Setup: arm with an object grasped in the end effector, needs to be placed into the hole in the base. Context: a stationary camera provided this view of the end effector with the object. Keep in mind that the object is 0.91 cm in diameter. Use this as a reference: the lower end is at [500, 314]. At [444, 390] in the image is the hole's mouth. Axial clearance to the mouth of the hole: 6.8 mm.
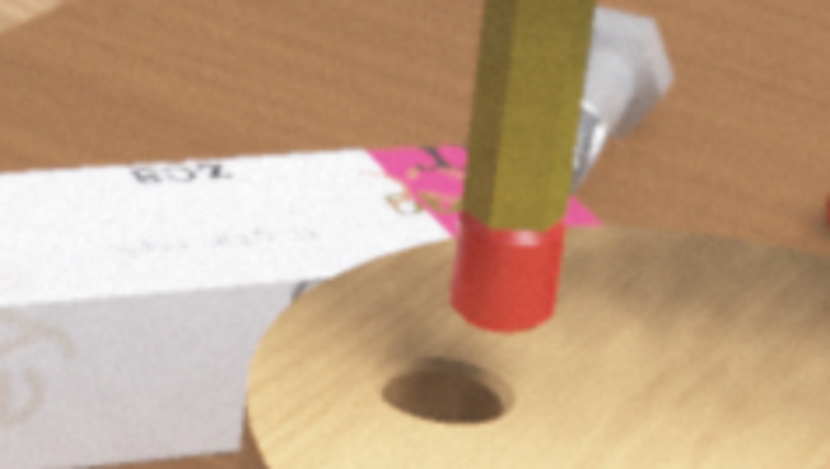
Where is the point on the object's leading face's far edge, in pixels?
[503, 296]
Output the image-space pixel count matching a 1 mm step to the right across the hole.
11.6
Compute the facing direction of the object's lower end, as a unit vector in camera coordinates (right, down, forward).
[-0.10, 0.83, 0.55]
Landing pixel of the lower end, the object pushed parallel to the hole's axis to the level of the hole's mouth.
[488, 385]
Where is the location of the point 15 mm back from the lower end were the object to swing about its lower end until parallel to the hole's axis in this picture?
[527, 152]
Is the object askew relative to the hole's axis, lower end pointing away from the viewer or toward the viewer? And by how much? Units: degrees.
1 degree away
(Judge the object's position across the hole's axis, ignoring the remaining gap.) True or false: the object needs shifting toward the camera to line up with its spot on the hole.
True
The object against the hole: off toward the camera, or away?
away
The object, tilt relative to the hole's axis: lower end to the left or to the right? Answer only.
right
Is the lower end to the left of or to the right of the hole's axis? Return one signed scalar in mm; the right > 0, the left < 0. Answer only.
3.7
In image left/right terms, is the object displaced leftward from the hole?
No
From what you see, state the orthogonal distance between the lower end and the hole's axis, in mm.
4.4
